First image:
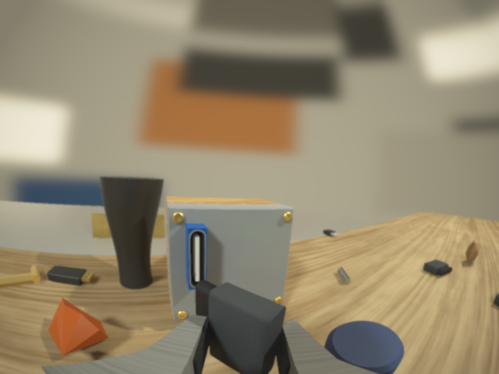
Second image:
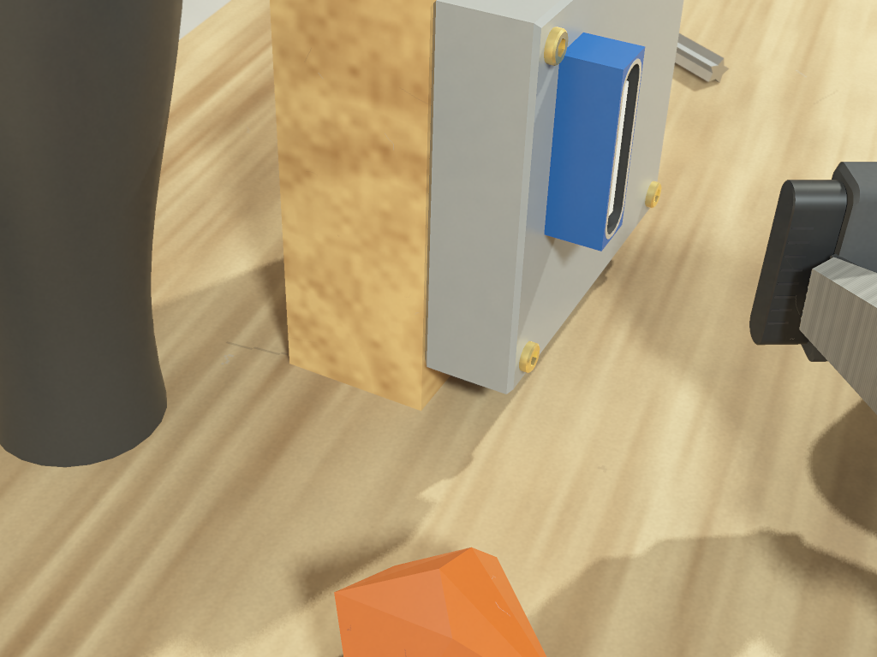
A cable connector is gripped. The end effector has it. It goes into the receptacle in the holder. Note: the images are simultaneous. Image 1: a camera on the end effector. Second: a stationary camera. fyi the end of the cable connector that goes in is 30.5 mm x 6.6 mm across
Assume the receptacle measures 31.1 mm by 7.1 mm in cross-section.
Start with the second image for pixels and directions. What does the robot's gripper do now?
Tilt the cable connector's tail end 15 degrees down in the image and 29 degrees closer to the camera, pivoting on its leading end. Move the cable connector 11.3 mm up in the image and 2.7 mm closer to the camera. Then guide it straight in.
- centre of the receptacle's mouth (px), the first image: (197, 260)
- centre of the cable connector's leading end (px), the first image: (201, 311)
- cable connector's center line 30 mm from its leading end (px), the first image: (267, 347)
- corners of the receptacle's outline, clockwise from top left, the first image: (190, 231), (204, 231), (204, 286), (191, 287)
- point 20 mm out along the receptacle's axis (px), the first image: (205, 279)
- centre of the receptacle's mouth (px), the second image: (622, 152)
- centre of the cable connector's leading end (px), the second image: (770, 265)
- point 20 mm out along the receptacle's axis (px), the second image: (740, 183)
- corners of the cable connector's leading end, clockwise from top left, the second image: (783, 173), (796, 195), (757, 351), (746, 327)
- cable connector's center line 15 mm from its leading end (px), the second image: (860, 264)
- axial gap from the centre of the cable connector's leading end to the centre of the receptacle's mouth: 27.9 mm
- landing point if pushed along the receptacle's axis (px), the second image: (607, 219)
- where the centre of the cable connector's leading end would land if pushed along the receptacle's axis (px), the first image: (190, 280)
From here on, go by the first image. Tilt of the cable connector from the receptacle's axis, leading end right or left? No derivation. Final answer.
left
